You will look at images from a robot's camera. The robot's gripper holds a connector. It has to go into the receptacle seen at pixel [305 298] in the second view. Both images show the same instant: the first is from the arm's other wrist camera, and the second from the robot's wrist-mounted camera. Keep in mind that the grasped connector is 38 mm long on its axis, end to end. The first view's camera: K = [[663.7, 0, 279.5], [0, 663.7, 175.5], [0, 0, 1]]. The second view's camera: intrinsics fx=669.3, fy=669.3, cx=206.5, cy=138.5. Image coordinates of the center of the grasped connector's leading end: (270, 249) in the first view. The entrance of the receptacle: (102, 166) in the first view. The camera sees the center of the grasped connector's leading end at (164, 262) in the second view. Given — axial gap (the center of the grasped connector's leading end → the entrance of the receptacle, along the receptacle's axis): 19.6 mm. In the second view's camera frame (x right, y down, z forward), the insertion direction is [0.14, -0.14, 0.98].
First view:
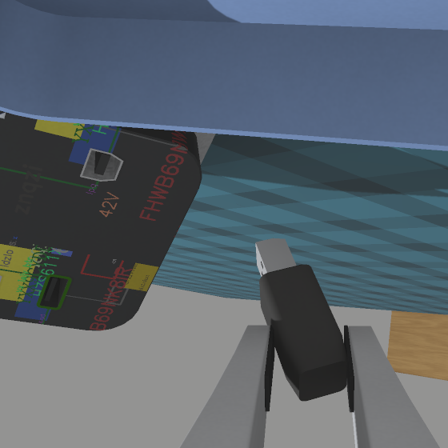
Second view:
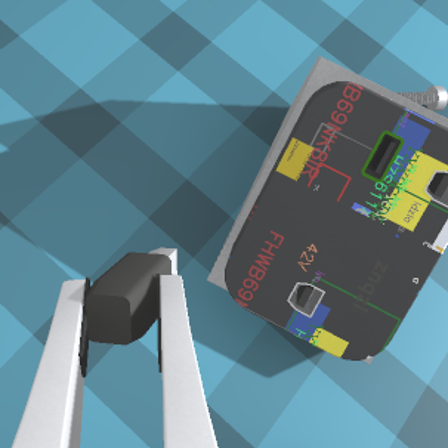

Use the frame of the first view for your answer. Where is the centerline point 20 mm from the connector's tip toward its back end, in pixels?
(295, 312)
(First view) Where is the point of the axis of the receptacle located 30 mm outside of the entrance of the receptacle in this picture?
(99, 257)
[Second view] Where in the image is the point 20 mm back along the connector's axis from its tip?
(137, 289)
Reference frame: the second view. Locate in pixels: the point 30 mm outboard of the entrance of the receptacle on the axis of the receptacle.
(305, 344)
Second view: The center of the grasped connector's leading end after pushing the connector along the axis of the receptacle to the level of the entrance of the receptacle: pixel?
(177, 240)
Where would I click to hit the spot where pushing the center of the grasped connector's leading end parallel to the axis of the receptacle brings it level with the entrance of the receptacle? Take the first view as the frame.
(258, 196)
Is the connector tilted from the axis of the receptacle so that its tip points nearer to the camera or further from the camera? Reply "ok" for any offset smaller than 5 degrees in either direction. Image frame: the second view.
ok
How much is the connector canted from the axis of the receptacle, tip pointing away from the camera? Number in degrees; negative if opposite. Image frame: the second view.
-1.8
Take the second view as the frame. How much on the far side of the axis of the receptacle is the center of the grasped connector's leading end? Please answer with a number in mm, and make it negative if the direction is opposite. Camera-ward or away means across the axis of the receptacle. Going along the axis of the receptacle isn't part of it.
-6.4
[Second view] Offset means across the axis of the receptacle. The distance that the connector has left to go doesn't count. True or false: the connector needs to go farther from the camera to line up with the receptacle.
True
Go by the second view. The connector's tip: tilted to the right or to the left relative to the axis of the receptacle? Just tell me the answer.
right
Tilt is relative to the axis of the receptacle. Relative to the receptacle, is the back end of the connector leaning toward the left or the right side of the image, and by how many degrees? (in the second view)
Toward the left side, 6.3 degrees
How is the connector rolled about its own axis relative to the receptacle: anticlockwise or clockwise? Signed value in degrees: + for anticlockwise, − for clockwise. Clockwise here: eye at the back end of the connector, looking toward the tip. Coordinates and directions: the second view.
26.9
